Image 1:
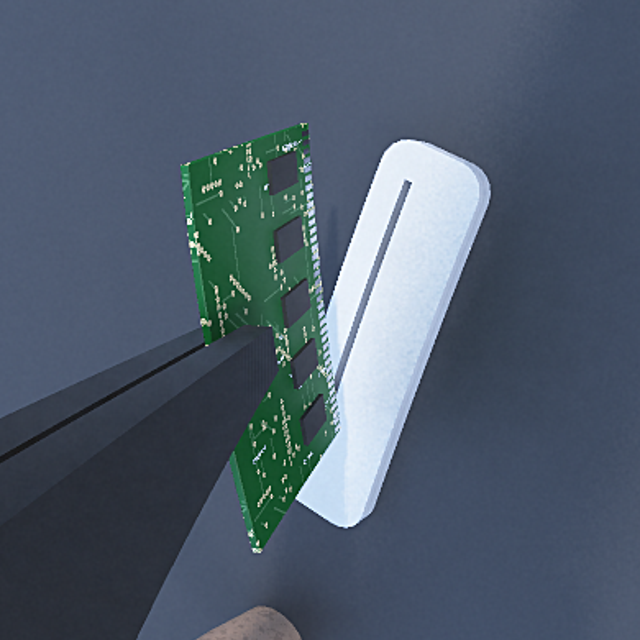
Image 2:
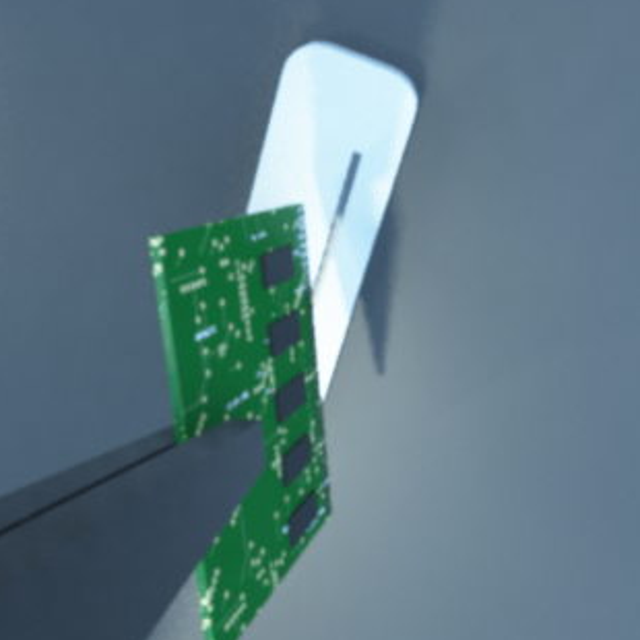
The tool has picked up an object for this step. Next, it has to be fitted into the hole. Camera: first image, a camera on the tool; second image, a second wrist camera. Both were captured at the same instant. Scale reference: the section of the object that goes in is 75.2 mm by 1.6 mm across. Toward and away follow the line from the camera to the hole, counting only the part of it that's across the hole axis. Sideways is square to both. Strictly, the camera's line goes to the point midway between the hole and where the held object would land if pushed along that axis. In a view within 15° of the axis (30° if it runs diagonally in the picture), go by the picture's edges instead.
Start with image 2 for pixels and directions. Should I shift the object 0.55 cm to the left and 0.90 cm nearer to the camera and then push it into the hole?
No. Tilt the object's back end 16° to the right and 6° further from the camera, pivoting on its leading end. Twist it 22° clockwise, as seen from its back end. Then make that move, and slide it straight in.
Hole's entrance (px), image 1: (357, 320)
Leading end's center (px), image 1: (318, 285)
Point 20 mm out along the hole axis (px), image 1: (313, 333)
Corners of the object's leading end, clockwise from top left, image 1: (302, 130), (309, 130), (340, 422), (334, 421)
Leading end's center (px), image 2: (315, 364)
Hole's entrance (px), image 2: (314, 295)
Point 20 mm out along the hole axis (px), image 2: (299, 334)
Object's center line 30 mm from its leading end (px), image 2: (251, 415)
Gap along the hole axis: 1.55 cm
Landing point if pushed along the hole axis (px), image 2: (326, 333)
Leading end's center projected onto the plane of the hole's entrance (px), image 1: (353, 278)
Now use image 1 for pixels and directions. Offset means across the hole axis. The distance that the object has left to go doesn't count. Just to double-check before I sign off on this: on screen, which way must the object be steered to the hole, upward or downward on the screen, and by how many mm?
Downward, 10.5 mm
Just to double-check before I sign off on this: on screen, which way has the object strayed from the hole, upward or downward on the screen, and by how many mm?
Upward, 10.5 mm
